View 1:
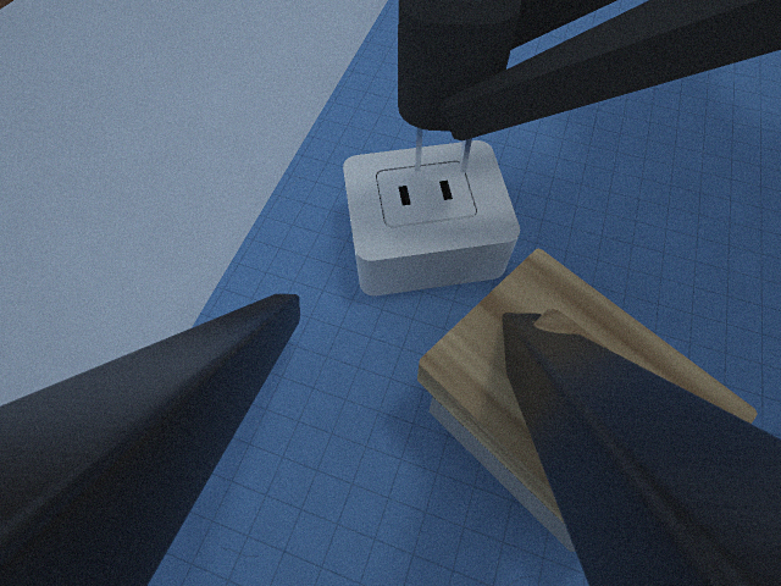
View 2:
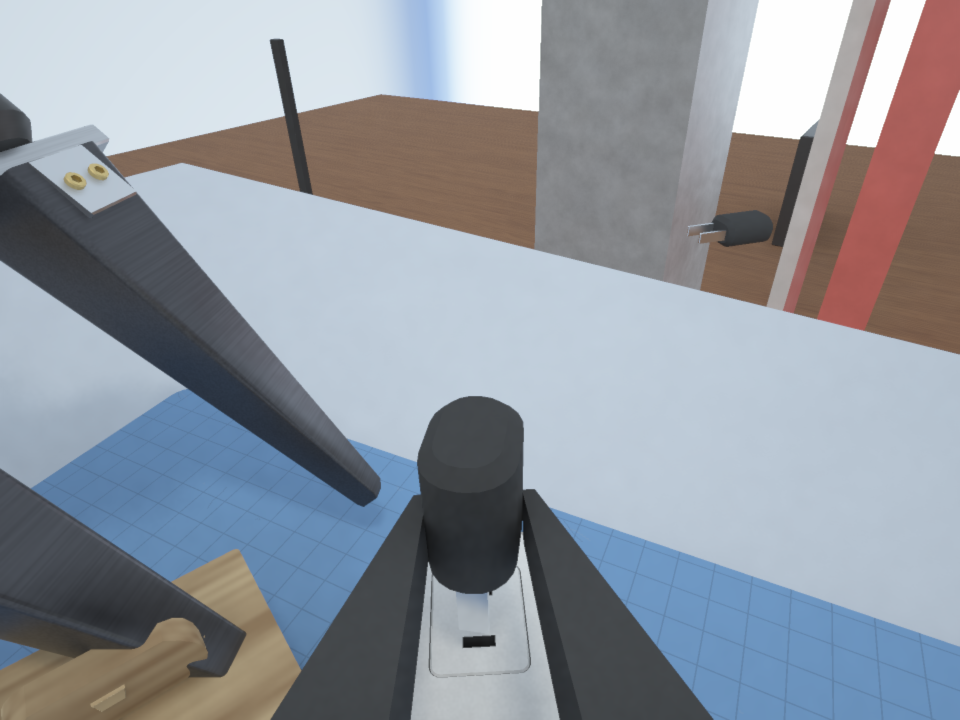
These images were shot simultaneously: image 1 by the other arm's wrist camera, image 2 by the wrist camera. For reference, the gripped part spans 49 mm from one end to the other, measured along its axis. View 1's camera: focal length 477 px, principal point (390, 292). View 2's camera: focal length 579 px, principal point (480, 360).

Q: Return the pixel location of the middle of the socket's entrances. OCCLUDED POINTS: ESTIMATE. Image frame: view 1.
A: (425, 192)

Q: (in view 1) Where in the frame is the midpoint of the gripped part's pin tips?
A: (440, 164)

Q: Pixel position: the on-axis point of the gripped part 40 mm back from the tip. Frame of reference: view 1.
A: (455, 29)

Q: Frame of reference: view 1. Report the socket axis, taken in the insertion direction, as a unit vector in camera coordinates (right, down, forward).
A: [0.01, 0.47, 0.88]

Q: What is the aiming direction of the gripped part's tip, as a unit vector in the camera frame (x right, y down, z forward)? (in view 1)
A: [0.01, 0.47, 0.88]

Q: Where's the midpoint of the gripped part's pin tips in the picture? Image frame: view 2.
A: (479, 602)

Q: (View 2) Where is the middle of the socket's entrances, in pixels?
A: (477, 615)

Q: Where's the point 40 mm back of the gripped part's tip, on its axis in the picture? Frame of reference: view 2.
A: (473, 468)

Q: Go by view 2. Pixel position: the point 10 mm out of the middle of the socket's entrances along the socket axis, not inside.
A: (476, 589)

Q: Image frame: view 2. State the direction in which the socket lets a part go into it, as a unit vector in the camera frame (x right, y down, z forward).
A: [0.03, 0.83, 0.56]

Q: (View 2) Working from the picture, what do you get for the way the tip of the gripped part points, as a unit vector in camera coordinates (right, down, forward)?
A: [0.03, 0.83, 0.56]

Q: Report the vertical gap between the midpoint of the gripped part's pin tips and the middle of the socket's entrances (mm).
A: 10.9 mm

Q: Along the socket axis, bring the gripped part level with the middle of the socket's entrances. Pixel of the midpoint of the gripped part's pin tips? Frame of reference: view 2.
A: (480, 630)

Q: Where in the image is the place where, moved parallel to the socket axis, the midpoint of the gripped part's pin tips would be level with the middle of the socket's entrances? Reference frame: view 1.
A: (437, 189)

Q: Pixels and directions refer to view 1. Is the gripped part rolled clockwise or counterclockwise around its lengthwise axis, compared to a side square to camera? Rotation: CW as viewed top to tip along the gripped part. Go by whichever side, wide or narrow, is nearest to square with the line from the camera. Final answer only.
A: counterclockwise

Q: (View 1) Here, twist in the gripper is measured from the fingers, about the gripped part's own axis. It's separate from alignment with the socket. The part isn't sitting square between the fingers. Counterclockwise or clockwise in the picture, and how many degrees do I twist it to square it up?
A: Counterclockwise, 12°

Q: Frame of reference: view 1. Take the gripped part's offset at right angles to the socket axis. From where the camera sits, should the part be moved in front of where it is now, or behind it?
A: in front

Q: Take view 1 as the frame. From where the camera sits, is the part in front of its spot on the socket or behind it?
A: behind

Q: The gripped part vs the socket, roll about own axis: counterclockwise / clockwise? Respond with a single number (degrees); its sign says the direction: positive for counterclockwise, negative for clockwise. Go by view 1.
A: -12
